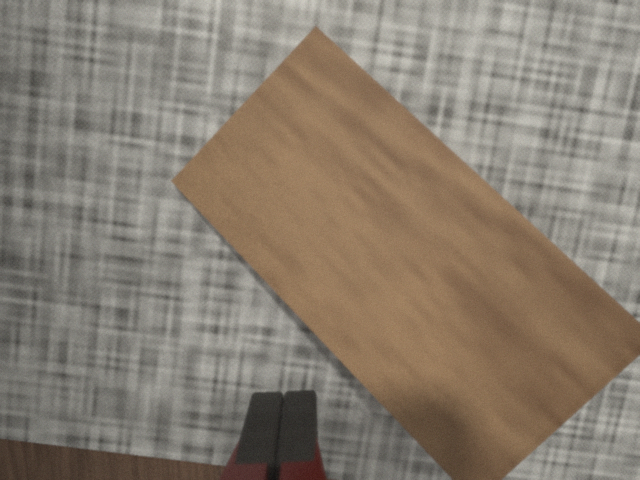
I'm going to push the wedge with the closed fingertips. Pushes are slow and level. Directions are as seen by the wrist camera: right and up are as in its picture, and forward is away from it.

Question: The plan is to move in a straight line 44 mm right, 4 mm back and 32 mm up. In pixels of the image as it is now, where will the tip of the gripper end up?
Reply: [444, 311]

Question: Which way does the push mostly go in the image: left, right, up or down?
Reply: right

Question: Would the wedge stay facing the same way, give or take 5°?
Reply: No.

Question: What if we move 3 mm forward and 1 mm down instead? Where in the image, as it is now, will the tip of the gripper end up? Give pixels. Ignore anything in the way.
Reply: [286, 419]
